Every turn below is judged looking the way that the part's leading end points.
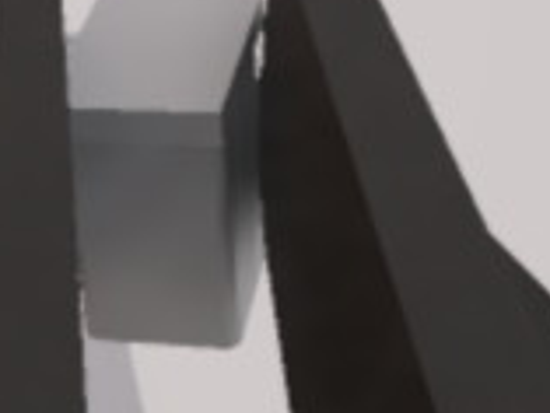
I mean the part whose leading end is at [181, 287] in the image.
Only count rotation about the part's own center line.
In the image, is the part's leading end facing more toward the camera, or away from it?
Away
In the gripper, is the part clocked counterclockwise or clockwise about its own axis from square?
Clockwise
